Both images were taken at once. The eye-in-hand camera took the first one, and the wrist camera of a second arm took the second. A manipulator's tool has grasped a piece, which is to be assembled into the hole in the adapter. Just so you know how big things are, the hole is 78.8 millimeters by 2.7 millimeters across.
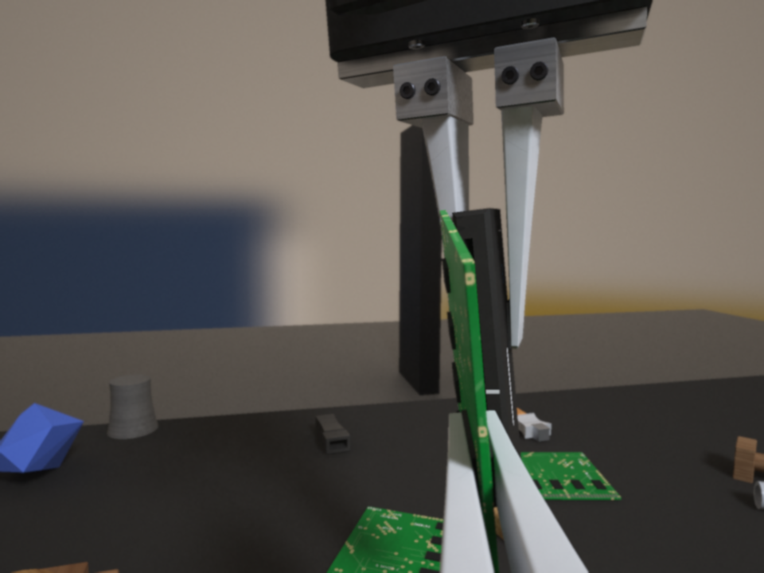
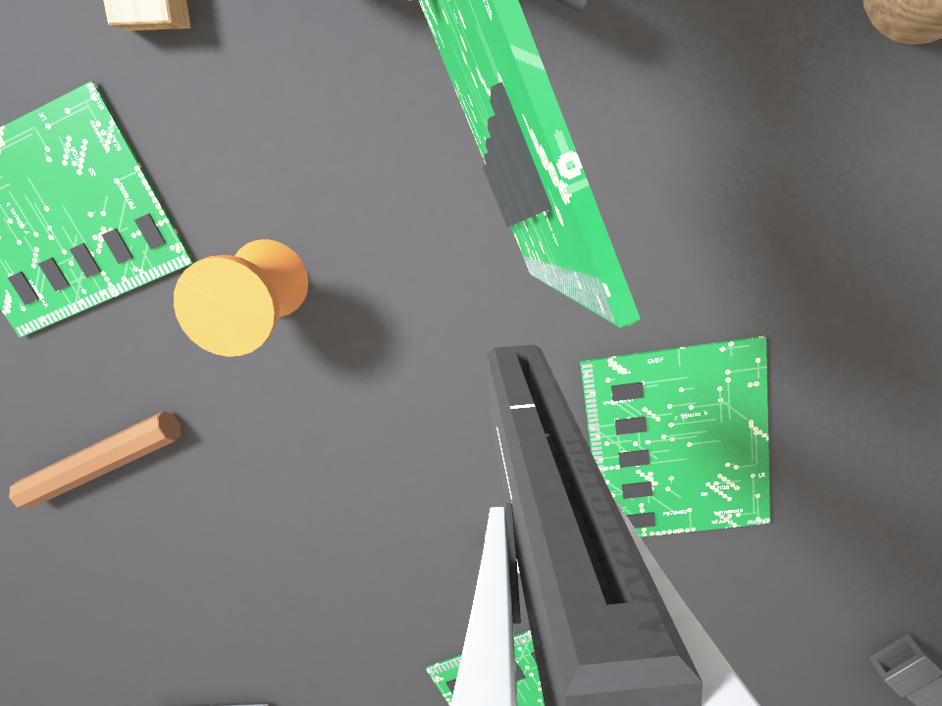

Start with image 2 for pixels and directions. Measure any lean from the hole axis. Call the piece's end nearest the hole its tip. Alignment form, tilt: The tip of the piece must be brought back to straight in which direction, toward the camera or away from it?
The tip must be brought back 7° away from the camera.
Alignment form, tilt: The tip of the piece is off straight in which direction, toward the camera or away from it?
The tip is off straight by 7° toward the camera.
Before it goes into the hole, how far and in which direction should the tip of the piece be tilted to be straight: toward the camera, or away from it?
7° away from the camera
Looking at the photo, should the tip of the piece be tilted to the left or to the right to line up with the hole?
To the left.
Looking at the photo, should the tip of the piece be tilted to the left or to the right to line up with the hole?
To the left.
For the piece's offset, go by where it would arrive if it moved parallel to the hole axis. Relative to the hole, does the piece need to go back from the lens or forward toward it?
Back from the lens, 9.3 mm.
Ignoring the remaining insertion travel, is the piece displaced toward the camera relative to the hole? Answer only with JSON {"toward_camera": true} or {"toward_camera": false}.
{"toward_camera": true}
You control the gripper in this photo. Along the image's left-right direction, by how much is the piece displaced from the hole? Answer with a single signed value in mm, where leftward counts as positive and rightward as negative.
-1.8 mm
